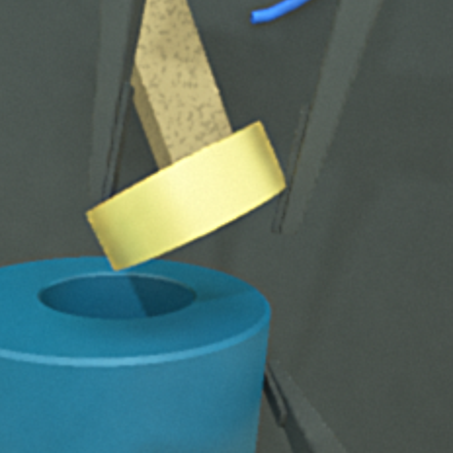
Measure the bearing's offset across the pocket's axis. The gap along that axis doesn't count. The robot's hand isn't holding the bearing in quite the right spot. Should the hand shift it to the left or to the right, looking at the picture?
It should shift it to the left.

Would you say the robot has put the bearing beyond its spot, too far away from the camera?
No

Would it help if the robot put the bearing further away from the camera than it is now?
Yes

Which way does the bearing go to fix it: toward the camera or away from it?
Away from the camera, 19.9 mm.

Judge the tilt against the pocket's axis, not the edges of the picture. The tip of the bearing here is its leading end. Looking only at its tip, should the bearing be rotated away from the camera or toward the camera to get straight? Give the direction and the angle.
Away from the camera, 8°

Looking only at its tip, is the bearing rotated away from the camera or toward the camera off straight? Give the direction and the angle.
Toward the camera, 8°

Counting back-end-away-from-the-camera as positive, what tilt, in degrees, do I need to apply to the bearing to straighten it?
-8 degrees

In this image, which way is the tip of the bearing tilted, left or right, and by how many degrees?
Right, 27 degrees

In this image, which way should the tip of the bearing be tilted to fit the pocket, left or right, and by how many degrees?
Left, 27 degrees
